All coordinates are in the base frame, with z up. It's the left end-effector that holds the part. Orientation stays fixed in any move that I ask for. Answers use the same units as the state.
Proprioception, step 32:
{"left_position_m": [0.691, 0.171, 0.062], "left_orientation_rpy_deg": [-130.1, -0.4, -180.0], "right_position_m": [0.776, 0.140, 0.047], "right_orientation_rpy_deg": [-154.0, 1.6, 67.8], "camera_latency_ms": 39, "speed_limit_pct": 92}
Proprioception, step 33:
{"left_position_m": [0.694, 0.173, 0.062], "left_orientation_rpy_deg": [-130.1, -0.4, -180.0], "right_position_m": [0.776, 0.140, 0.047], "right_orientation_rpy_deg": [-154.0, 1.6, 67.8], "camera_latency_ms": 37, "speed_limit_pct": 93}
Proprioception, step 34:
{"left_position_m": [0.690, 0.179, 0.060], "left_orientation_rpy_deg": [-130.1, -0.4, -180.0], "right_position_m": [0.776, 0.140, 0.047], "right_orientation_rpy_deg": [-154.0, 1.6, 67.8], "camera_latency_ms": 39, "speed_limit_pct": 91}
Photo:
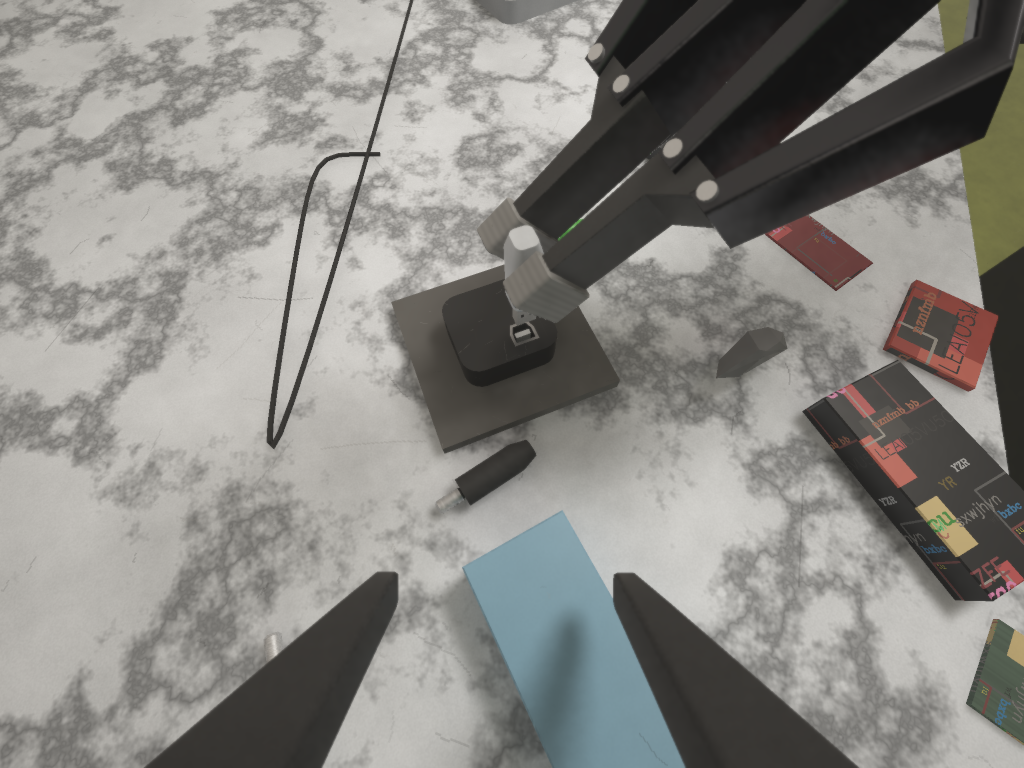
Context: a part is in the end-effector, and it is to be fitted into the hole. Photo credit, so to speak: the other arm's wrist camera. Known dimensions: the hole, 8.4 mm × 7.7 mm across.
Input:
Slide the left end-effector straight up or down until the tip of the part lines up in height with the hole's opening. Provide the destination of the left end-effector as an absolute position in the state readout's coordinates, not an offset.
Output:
[0.690, 0.179, 0.047]

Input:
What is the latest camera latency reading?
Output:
39 ms
